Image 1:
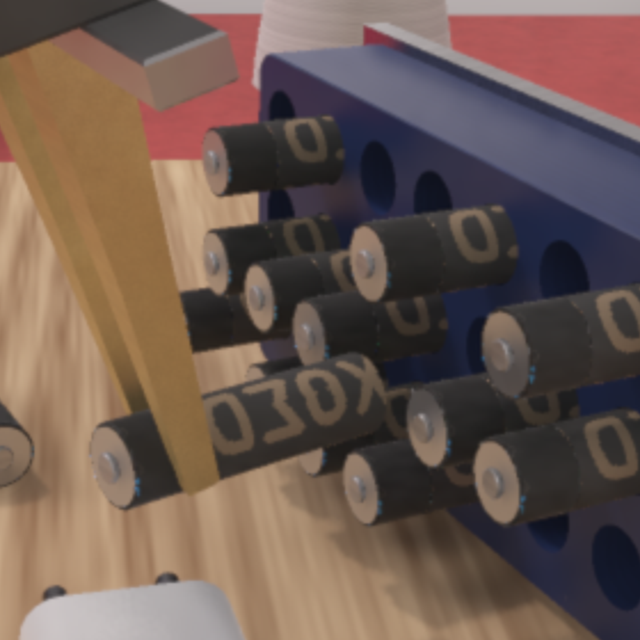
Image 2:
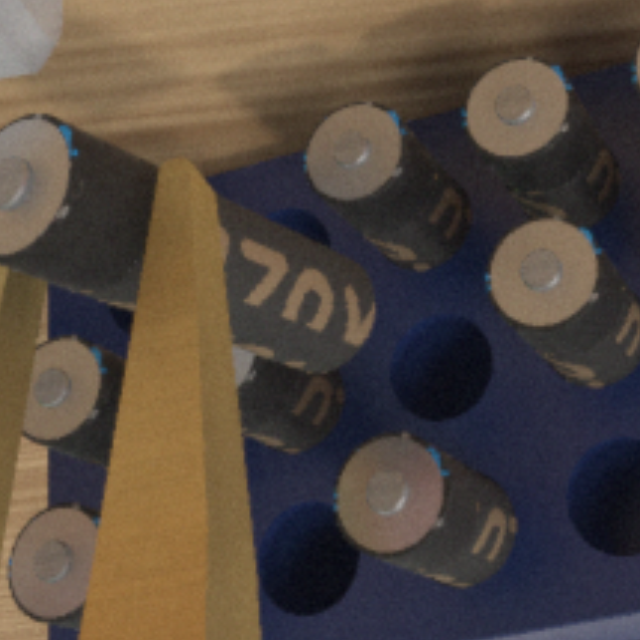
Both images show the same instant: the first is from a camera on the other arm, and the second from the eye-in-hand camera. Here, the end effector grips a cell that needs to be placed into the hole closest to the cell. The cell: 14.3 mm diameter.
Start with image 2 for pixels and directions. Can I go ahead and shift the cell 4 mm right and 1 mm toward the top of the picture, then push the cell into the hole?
No. Tilt the cell's rear end 11° right, pivoting on its tip. Then make that move, and push it straight in.
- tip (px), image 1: (361, 392)
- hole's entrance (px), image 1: (487, 356)
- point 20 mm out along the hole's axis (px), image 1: (392, 374)
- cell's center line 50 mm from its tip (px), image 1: (112, 466)
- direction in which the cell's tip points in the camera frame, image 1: [0.76, -0.21, 0.61]
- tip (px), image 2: (326, 314)
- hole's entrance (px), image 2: (441, 367)
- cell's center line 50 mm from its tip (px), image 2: (15, 185)
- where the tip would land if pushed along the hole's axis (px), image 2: (410, 373)
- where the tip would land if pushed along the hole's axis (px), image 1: (500, 365)

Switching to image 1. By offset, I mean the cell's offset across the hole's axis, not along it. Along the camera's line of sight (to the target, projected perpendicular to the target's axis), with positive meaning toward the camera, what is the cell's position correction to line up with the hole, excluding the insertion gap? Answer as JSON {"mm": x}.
{"mm": -4}

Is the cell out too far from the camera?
No
